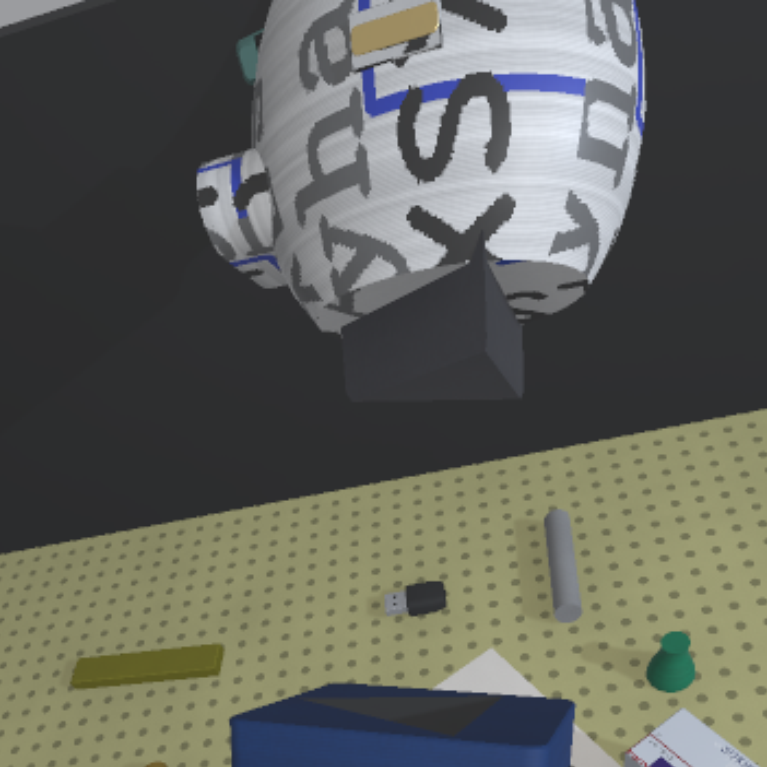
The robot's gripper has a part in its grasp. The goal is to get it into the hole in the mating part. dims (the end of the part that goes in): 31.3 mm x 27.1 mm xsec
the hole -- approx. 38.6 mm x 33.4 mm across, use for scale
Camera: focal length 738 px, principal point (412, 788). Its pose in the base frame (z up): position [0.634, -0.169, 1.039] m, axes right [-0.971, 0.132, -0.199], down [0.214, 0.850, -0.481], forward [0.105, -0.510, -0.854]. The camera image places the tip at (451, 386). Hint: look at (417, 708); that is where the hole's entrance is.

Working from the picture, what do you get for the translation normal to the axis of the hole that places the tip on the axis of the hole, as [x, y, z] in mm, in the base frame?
[3.6, 4.5, 5.6]
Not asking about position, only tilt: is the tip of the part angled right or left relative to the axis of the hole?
Right
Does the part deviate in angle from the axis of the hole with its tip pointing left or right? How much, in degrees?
5° right
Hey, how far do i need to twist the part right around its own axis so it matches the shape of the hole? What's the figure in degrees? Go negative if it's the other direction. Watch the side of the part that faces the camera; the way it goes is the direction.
0
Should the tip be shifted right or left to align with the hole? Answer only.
Left
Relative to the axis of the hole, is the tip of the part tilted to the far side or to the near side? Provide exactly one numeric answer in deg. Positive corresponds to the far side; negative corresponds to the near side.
-1
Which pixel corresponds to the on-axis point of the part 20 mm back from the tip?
(444, 241)
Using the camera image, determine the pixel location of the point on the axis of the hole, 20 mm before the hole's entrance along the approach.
(421, 585)
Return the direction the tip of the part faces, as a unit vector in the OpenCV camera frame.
[0.07, 0.96, 0.26]
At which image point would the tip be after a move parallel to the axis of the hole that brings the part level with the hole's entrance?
(440, 701)
